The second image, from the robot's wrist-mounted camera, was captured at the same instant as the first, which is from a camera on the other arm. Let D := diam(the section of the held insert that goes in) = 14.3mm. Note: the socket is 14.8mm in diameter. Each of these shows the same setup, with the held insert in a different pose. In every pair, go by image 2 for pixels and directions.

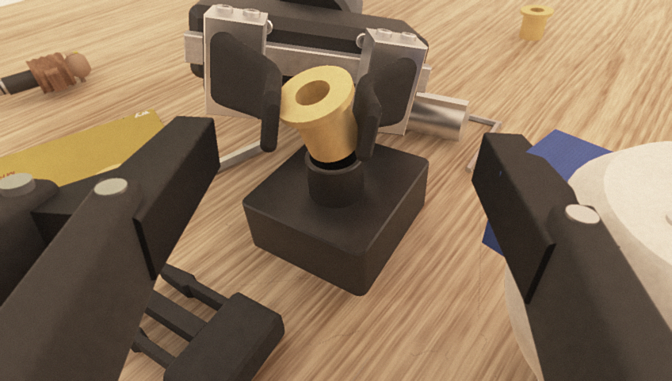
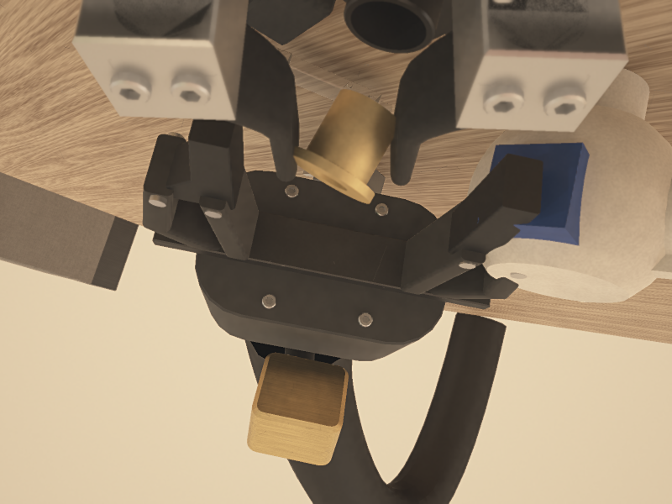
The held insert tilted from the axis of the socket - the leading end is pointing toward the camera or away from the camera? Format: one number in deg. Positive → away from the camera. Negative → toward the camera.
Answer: -10
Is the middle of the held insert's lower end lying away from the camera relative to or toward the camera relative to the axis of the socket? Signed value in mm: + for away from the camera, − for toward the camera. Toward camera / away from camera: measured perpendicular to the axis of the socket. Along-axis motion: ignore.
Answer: 10.4

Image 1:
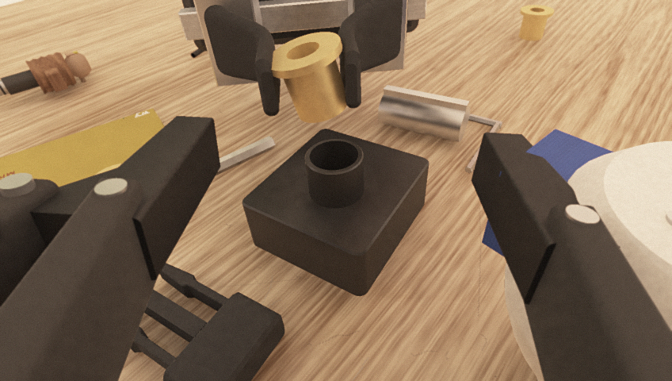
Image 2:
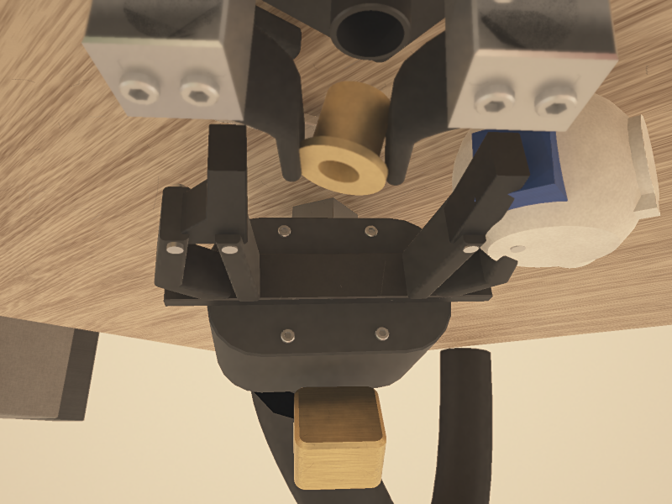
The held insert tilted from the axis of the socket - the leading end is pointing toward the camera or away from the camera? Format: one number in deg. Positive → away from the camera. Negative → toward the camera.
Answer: 1
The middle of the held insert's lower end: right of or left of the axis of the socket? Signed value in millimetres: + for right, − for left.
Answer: -2.0
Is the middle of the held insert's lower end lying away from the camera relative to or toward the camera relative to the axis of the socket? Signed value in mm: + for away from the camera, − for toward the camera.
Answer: 0.6
